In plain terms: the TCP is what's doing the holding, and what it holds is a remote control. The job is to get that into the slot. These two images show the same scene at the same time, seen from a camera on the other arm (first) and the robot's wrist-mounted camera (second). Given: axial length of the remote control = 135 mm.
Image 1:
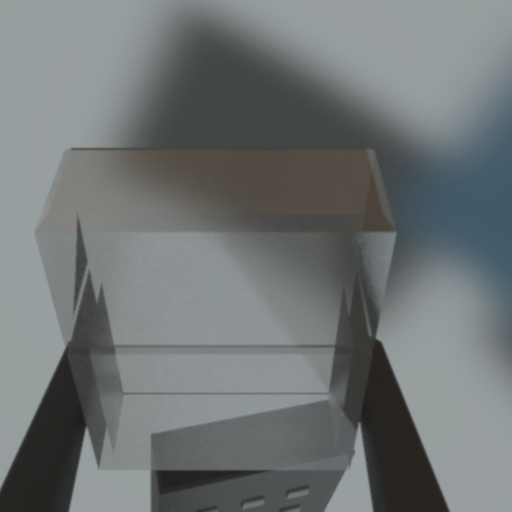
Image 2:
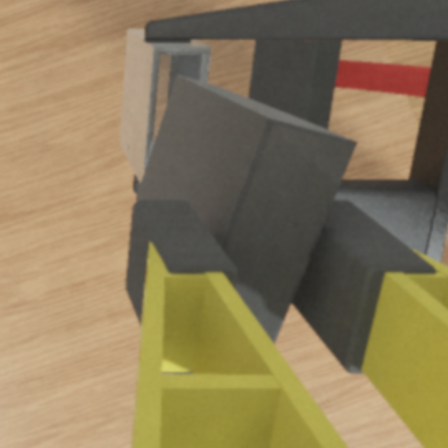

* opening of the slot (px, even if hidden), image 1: (225, 426)
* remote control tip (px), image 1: (253, 441)
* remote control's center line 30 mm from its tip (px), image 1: (240, 493)
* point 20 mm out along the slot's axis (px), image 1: (227, 475)
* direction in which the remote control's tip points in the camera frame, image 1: [0.10, -0.72, -0.68]
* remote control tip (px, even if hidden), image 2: (174, 143)
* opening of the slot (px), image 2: (175, 119)
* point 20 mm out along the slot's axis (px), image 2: (188, 133)
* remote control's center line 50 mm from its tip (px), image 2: (192, 169)
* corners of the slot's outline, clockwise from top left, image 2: (161, 54), (202, 55), (189, 181), (150, 180)
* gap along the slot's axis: 8.9 mm
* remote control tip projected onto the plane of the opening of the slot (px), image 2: (169, 137)
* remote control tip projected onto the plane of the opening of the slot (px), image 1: (254, 419)
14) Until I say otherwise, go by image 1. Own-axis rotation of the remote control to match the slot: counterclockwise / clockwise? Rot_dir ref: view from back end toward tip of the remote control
counterclockwise
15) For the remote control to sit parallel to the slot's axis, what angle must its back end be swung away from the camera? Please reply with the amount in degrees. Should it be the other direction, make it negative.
-6
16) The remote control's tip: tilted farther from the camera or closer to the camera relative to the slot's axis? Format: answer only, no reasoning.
closer
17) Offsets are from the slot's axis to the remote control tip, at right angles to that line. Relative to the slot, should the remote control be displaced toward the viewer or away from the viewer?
Toward the viewer
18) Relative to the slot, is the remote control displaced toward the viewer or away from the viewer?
Away from the viewer
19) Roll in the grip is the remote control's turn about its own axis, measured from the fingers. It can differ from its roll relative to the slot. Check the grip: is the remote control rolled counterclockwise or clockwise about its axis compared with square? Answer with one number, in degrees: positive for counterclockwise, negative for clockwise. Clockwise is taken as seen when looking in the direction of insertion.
-15
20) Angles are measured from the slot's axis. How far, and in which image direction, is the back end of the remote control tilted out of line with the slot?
6° to the left
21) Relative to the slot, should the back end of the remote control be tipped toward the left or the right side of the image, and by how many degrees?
Toward the right side, 6 degrees
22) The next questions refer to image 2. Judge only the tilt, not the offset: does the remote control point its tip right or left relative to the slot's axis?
right
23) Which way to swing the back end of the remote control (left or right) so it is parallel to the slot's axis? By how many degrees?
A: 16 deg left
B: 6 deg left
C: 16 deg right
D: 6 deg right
D
